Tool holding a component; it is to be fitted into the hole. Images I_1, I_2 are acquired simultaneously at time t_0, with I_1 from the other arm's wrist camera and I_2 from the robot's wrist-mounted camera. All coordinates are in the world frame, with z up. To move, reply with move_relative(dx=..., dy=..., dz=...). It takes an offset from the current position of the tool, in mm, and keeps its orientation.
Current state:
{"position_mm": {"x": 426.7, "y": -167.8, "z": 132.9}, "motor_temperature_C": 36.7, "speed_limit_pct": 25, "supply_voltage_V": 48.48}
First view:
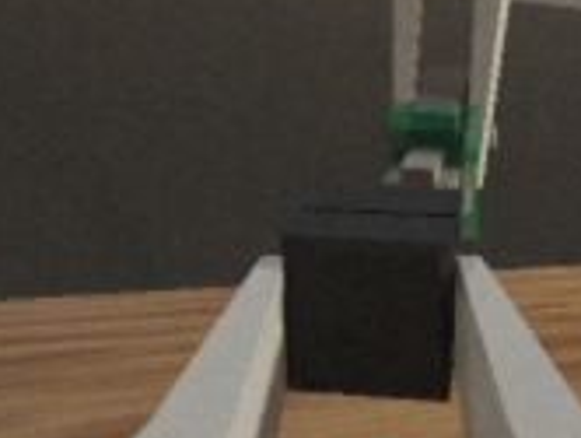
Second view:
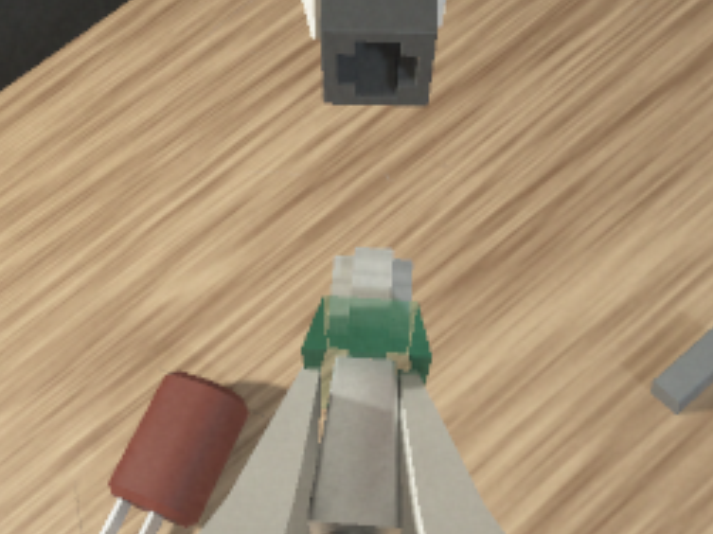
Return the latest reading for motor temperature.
36.7 C
